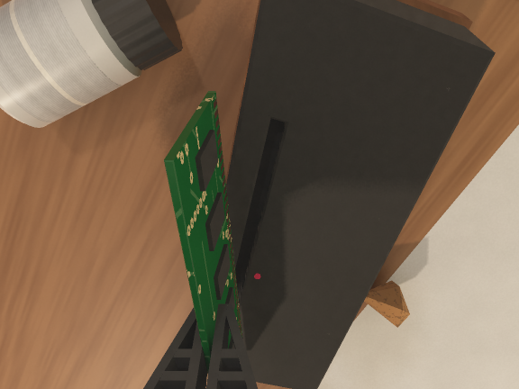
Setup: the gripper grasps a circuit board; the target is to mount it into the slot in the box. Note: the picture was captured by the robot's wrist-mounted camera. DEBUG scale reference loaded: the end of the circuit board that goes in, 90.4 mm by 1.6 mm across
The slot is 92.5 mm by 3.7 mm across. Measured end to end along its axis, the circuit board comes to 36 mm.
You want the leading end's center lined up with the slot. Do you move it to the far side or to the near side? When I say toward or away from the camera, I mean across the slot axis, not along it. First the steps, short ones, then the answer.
Leading end at (231,261), slot at (240,272)
Gap along the axis ≈ 3.6 mm
Pushed straight in, it lands at (233,254)
Its miss has a component of 16.0 px to the near side
Scale that way ≈ 2.66 px/mm
Offset = 16.0 / 2.66 = 6.0 mm
Answer: Far side
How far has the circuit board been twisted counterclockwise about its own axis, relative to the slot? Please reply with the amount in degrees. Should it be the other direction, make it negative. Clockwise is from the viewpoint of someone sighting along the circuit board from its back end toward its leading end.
16
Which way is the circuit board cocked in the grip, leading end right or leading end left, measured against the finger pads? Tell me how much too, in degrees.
Right, 3°
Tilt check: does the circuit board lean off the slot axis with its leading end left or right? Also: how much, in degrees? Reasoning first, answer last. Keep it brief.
Leading end at (231,261)
30 mm back along its center line: (211,334)
If it were straight, that would be at (216,335)
The difference has a component of 5.0 px left
At about 4.23 px/mm, that's 5.0 / 4.23 = 1.2 mm
Its back end leans asin(1.2 / 30) = 2° that way, so its leading end points right
Answer: Right, 2°
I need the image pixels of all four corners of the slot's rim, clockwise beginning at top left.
(270,120), (285,125), (222,366), (212,364)
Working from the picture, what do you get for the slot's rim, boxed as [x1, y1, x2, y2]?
[212, 120, 285, 366]
